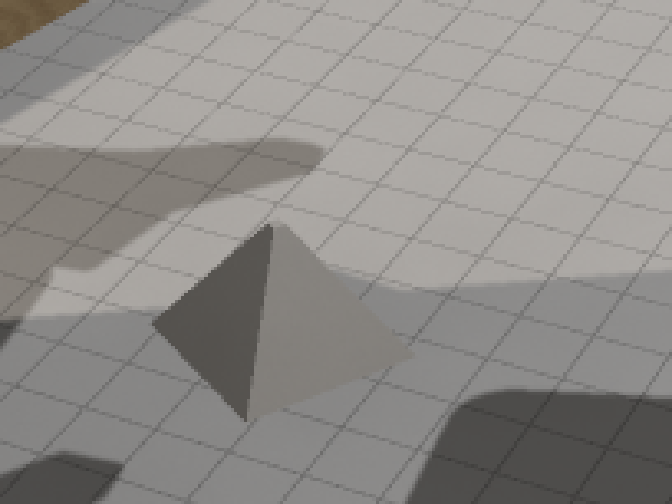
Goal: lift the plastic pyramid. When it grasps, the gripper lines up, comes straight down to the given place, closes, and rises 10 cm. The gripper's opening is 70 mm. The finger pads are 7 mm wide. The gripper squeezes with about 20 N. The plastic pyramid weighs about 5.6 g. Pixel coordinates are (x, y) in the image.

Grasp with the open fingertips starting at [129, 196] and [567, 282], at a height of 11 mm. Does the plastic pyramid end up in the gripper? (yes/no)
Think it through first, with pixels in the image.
Way in: clear.
The fingers overlap it by 1 mm from their tips.
They meet a corner or a slope.
That's too steep for friction to hold.
Answer: no
